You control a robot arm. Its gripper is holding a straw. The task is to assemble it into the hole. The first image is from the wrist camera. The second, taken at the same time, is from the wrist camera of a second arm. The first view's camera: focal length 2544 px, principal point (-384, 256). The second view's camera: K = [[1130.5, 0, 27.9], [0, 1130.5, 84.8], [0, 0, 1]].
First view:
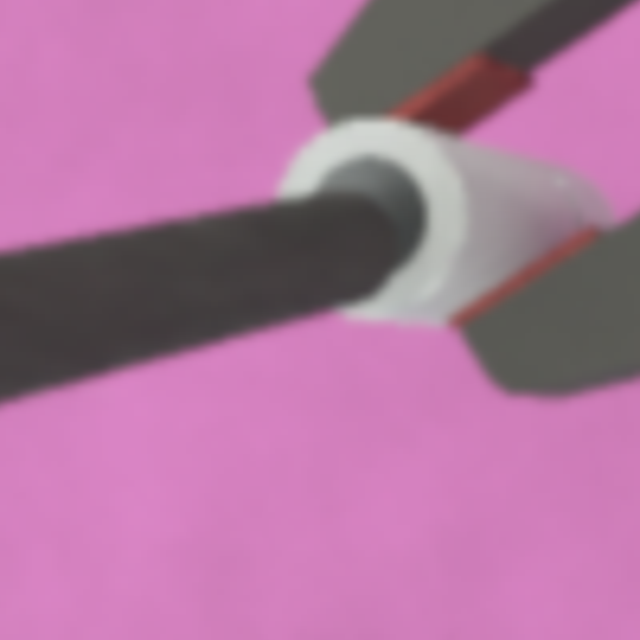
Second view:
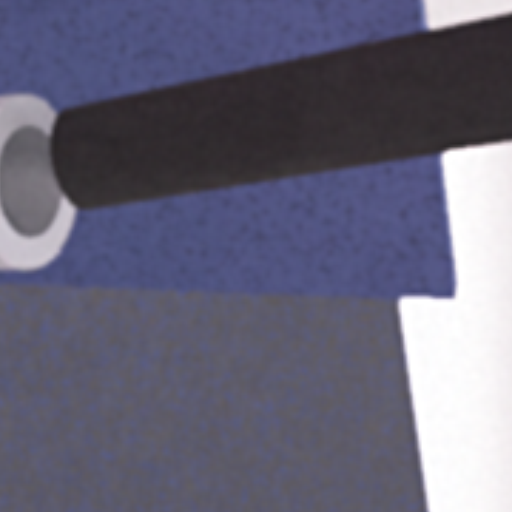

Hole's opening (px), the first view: (366, 218)
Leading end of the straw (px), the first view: (340, 248)
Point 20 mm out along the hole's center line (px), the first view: (273, 202)
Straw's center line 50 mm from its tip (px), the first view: (75, 309)
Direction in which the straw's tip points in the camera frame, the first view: [0.62, -0.09, 0.78]
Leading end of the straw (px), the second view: (77, 158)
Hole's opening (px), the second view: (31, 181)
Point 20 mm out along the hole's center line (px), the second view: (203, 177)
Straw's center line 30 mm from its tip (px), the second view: (364, 104)
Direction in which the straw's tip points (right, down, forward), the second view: [-0.84, 0.20, 0.51]
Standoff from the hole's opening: 4.6 mm
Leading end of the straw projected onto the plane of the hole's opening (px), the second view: (41, 160)
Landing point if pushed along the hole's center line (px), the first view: (360, 251)
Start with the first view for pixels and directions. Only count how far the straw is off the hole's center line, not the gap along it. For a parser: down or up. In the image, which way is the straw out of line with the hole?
down
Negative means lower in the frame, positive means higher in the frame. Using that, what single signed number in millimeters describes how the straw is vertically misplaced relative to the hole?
-3.0 mm
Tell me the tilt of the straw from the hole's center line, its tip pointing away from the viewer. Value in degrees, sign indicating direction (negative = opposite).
+2
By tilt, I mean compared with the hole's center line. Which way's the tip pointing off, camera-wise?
Away from the camera.
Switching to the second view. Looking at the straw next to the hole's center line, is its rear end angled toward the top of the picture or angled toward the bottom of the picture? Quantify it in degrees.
Up, 7°
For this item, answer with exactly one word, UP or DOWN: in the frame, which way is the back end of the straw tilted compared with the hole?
UP
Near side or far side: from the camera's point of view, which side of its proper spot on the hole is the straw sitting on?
Far side
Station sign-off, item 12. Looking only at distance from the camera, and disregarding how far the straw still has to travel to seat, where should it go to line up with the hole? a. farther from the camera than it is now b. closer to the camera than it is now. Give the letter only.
b
